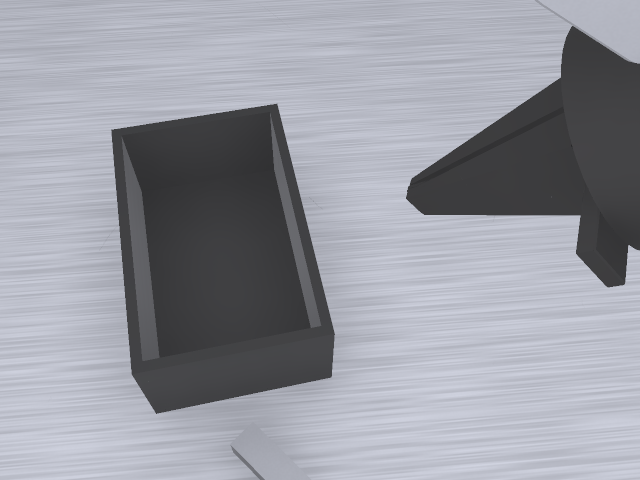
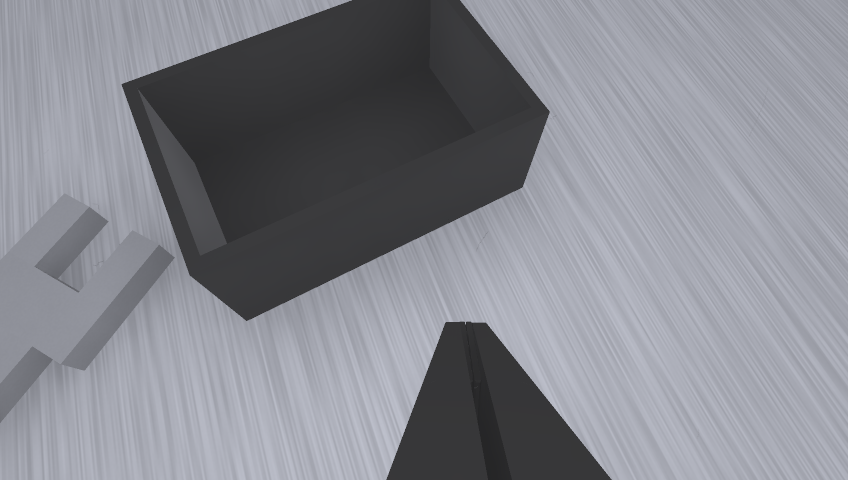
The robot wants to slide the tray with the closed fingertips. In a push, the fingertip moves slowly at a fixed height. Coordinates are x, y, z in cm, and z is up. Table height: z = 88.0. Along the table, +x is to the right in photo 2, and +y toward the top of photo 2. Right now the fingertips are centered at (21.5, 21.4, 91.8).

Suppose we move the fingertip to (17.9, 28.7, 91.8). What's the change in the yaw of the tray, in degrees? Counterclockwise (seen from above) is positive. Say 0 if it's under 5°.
0

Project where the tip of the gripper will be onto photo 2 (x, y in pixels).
(341, 111)

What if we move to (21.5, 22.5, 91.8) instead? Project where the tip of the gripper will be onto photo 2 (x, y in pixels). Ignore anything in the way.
(463, 300)

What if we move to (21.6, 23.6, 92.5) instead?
(469, 250)
